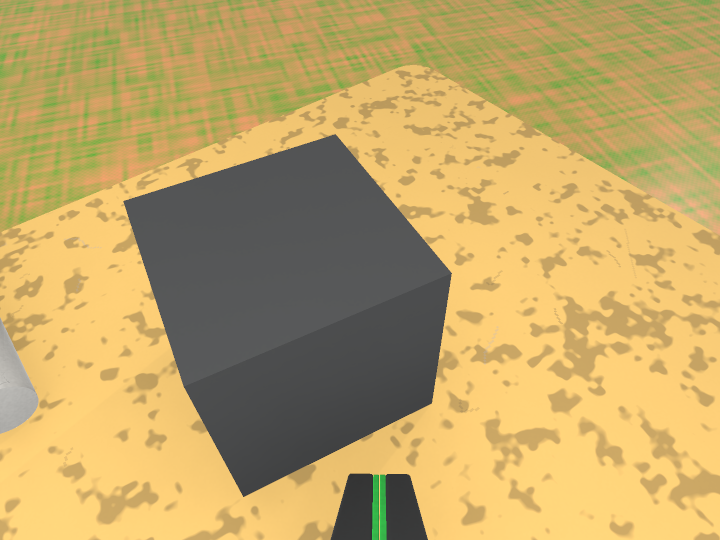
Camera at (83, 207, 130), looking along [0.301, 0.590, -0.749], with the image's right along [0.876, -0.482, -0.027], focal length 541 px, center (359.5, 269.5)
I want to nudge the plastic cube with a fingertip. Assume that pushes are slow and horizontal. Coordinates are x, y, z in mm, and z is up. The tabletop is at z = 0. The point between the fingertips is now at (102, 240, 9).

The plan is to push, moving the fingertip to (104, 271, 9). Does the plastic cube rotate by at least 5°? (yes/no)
no
